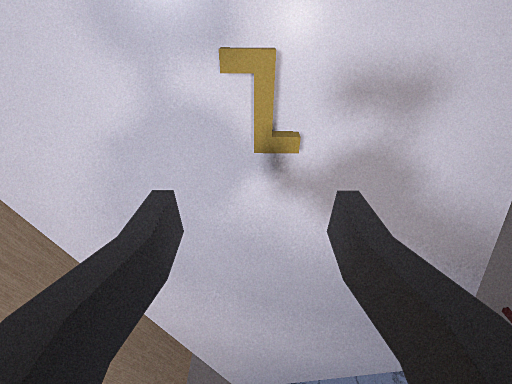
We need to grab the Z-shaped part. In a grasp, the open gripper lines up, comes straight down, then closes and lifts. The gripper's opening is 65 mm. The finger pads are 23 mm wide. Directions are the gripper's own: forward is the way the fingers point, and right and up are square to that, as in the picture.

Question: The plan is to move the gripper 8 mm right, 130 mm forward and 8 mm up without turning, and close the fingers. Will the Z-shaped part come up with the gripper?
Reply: Yes
